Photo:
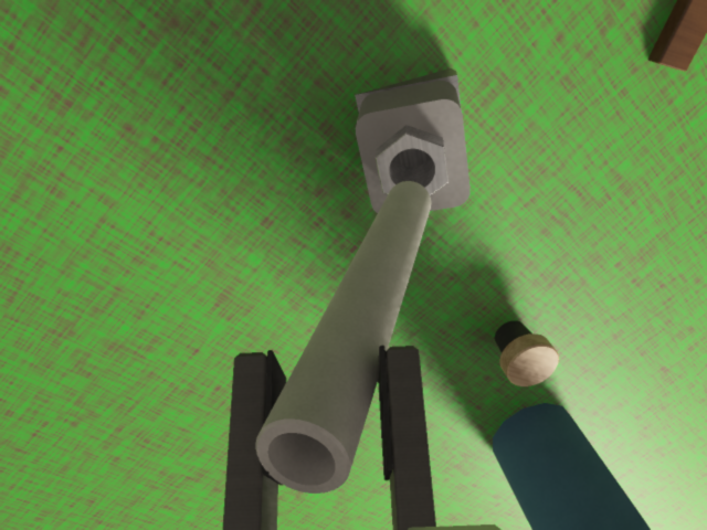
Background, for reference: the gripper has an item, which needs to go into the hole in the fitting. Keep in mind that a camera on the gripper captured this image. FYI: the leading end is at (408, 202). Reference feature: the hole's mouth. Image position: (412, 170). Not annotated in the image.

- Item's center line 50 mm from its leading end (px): (386, 255)
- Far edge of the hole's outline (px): (412, 191)
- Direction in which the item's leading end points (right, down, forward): [0.24, -0.44, 0.87]
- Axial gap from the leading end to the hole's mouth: 26.0 mm
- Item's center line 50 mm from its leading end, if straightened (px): (408, 275)
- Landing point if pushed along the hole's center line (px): (408, 174)
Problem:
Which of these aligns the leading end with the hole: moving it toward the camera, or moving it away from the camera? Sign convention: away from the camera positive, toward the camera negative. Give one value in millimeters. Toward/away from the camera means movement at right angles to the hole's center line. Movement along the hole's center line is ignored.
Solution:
-2.0
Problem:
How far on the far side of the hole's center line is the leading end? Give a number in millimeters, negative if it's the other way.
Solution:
2.0
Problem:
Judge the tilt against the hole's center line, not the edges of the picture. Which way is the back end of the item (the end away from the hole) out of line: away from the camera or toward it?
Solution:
Toward it
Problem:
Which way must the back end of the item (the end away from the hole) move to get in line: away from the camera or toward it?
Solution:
Away from the camera
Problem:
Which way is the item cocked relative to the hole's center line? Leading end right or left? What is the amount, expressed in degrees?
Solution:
Right, 8°
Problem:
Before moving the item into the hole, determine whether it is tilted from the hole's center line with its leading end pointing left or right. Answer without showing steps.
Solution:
Right
